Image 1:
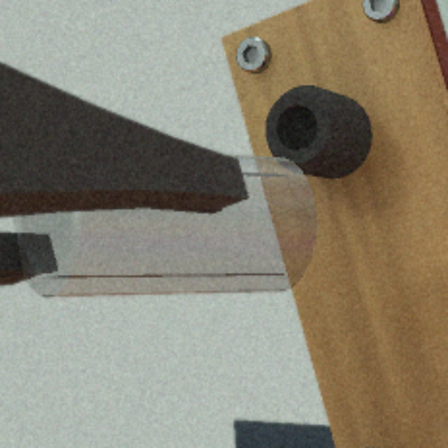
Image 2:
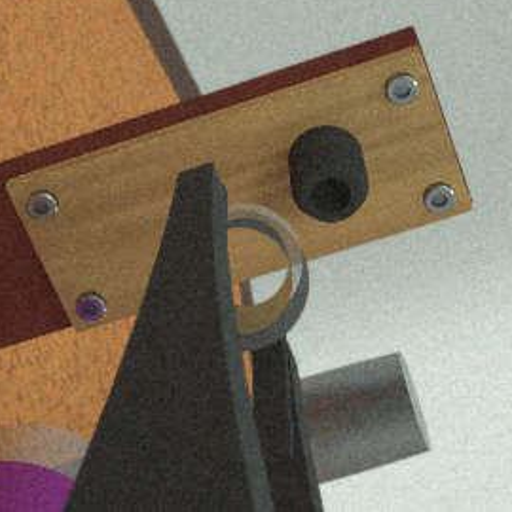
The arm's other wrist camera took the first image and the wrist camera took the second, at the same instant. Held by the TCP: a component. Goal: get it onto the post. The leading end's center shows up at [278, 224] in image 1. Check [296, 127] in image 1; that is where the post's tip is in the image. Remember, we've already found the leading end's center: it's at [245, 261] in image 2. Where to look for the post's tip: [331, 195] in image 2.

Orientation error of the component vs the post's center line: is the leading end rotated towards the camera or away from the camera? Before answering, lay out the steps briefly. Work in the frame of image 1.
If it were straight, the component would be seen about 27° from end-on
It's seen about 56° from end-on
Its rear end leans 56 - 27 = 29° away from the camera, so its leading end points towards the camera
So: towards
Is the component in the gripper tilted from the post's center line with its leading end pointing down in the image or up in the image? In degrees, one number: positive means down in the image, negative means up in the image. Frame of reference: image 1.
-5
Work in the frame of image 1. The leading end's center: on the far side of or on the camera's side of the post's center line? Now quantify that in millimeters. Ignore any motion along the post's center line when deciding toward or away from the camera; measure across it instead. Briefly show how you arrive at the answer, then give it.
Image 1: leading end at [278, 224], post at [296, 127]
Image 2: leading end at [245, 261], post at [331, 195]
Let g be the gap along the axis, d the offset away from image 1's camera, and s the offset downward in image 1
s ≈ 14.9 mm
In image 1 it looks -0.6 mm out along the axis: 0.45 g + 0.89 d - 0.08 s = -0.6
In image 2 it looks 8.9 mm out along the axis: 0.5 g - 0.83 d - 0.24 s = 8.9
Solving: g = 14.2 mm, d = -6.5 mm
So: camera's side, 6.5 mm
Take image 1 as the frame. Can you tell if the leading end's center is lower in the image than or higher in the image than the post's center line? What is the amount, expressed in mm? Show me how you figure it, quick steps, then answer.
Leading end at [278, 224], post at [296, 127]
Gap along the axis ≈ 14.0 mm
Pushed straight on, it lands at [319, 227]
Its miss has a component of 95.3 px down in the image
Scale that way ≈ 6.4 px/mm
Offset = 95.3 / 6.4 = 14.9 mm
So: lower, 14.9 mm
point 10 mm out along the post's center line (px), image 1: [267, 120]
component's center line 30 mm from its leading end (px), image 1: [83, 220]
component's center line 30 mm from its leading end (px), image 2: [241, 277]
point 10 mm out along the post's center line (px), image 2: [335, 225]
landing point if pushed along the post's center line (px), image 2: [244, 218]
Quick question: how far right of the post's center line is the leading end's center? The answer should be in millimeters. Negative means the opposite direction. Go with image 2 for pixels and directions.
-15.9
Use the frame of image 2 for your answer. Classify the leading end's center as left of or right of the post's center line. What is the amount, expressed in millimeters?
left, 15.9 mm
